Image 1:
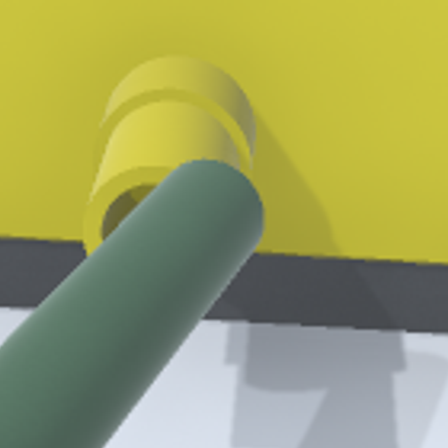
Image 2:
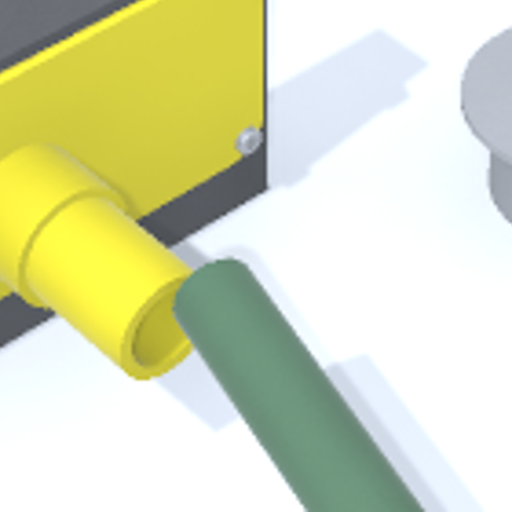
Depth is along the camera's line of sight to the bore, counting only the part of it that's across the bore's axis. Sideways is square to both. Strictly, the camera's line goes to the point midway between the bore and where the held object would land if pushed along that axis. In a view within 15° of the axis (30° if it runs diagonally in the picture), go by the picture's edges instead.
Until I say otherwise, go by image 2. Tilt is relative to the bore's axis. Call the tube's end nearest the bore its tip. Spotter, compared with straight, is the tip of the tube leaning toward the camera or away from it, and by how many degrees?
Away from the camera, 8°
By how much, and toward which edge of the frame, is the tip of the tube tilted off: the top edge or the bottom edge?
11° toward the top edge
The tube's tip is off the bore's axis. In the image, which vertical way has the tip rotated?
Up
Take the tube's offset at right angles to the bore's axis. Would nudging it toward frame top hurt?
Yes
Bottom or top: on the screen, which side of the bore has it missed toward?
top
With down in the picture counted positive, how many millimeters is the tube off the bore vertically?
-9.7 mm
